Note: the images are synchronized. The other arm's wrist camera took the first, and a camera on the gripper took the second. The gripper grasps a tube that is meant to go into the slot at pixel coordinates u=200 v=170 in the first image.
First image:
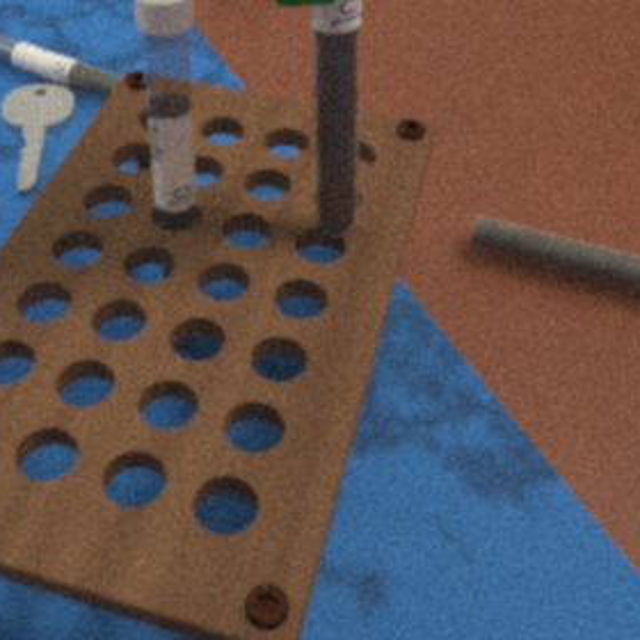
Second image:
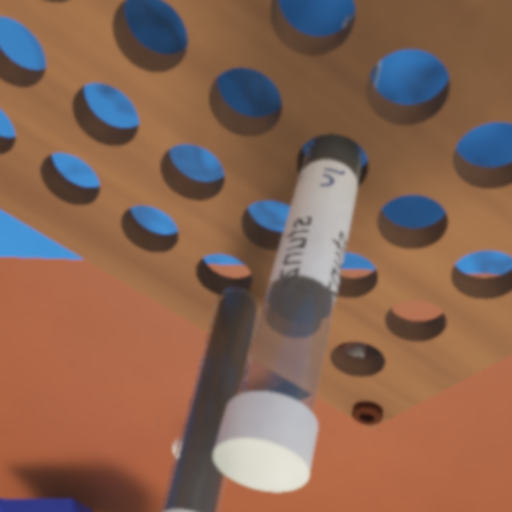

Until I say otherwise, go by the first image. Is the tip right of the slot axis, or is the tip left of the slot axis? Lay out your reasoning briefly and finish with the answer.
Tip at (336, 225), slot at (200, 170)
Gap along the axis ≈ 1.6 mm
Pushed straight in, it lands at (336, 231)
Its miss has a component of 137.7 px right
Scale that way ≈ 4.53 px/mm
Offset = 137.7 / 4.53 = 30.4 mm
=> Right

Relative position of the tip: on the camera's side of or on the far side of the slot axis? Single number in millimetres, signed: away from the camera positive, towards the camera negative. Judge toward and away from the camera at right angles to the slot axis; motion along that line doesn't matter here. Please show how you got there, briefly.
The first image: tip at (336, 225), slot at (200, 170)
The second image: tip at (238, 302), slot at (412, 223)
Let g be the gap along the axis, d the offset away from the first image's camera, and s the offset to the right in the first image
s ≈ 30.4 mm
In the first image it looks -12.5 mm out along the axis: 0.78 g + 0.62 d - 0.06 s = -12.5
In the second image it looks -29.8 mm across the axis (right is positive): 0.92 d - 0.4 s = -29.8
Solving: g = 1.6 mm, d = -19.2 mm
=> -19.2

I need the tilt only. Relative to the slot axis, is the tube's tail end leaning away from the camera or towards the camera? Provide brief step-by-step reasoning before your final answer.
If it were straight, the tube would be seen about 48° from end-on
It's seen about 50° from end-on
Its tail end leans 50 - 48 = 2° away from the camera, so its tip points towards the camera
=> Away

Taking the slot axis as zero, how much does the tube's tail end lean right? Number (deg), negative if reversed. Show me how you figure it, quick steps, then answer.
Tip at (336, 225)
30 mm back along its center line: (336, 103)
If it were straight, that would be at (349, 107)
The difference has a component of 12.7 px left
At about 5.32 px/mm, that's 12.7 / 5.32 = 2.4 mm
Its tail end leans asin(2.4 / 30) = 5° that way, so its tip points right
=> -5
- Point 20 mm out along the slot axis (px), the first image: (197, 96)
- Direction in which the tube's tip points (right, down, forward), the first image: [0.08, 0.73, 0.68]
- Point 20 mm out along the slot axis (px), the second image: (401, 315)
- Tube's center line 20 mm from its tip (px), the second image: (220, 383)
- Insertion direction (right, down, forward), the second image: [0.24, -0.76, 0.60]
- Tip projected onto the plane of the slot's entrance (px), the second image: (240, 296)

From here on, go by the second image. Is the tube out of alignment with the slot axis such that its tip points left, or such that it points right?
Left

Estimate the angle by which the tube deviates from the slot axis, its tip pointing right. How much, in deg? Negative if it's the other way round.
-3
